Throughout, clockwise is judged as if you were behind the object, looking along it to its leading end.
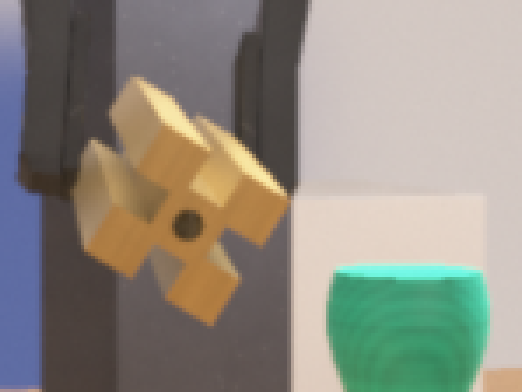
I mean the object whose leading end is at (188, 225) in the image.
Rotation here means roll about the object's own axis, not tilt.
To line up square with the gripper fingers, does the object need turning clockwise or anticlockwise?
clockwise

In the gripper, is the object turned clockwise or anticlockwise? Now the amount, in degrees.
anticlockwise, 25°
